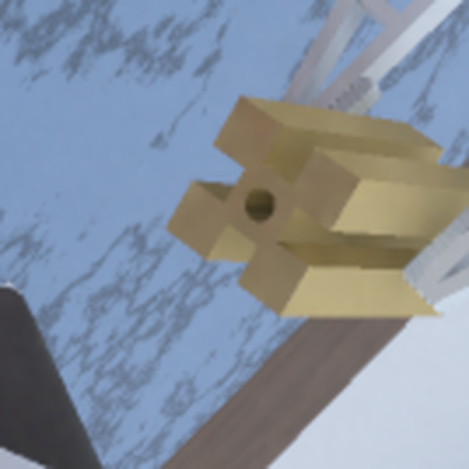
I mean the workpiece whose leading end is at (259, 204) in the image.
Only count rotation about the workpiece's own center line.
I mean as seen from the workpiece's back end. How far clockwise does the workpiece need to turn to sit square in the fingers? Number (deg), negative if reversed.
-8
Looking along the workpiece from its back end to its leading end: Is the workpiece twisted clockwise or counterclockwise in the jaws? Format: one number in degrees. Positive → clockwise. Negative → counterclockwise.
+8
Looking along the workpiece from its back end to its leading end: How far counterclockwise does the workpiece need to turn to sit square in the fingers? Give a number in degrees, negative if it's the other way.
+8
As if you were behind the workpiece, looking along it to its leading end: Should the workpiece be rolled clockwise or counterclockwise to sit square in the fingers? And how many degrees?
counterclockwise, 8 degrees
